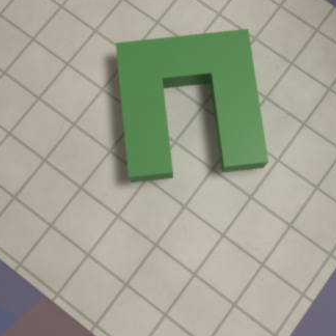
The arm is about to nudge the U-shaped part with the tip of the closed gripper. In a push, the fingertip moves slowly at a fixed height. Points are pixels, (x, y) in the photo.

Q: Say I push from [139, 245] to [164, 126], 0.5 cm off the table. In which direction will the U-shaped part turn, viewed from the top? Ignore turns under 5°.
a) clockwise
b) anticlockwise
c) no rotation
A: a
